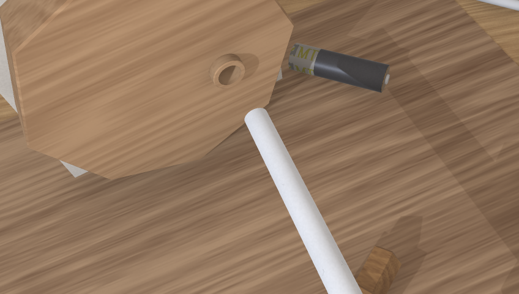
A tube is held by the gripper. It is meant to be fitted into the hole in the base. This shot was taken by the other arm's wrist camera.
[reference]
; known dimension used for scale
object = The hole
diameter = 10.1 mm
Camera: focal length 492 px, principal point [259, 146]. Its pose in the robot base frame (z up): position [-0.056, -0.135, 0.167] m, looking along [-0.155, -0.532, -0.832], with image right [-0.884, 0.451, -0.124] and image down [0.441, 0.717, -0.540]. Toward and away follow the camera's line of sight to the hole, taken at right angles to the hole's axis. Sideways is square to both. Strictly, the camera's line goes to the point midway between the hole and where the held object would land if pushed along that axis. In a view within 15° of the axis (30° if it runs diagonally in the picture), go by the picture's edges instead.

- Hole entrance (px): [229, 75]
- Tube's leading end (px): [255, 116]
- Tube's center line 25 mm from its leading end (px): [281, 167]
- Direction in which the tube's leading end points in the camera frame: [-0.37, -0.75, 0.55]
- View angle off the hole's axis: 49.0 deg
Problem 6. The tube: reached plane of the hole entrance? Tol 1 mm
No
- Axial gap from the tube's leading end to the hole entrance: 2.2 cm
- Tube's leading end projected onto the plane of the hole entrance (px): [231, 79]
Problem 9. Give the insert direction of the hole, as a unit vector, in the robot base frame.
[0.00, -1.00, 0.00]
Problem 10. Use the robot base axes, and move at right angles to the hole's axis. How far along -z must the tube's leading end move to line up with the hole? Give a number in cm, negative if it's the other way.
-0.2
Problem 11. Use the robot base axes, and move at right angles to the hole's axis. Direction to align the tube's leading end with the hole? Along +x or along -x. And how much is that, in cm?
0.0 cm
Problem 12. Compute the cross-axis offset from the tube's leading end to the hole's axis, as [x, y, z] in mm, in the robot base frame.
[0.2, 0.0, 2.3]
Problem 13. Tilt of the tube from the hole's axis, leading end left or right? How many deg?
5.1 deg right
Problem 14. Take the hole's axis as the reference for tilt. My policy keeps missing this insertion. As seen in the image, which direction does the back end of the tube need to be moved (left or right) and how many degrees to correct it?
Right, 5.1 degrees
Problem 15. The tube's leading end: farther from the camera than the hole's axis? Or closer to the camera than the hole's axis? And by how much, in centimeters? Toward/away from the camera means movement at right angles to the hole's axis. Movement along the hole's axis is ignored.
0.2 cm farther
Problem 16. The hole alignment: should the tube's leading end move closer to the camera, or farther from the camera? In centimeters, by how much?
0.2 cm closer
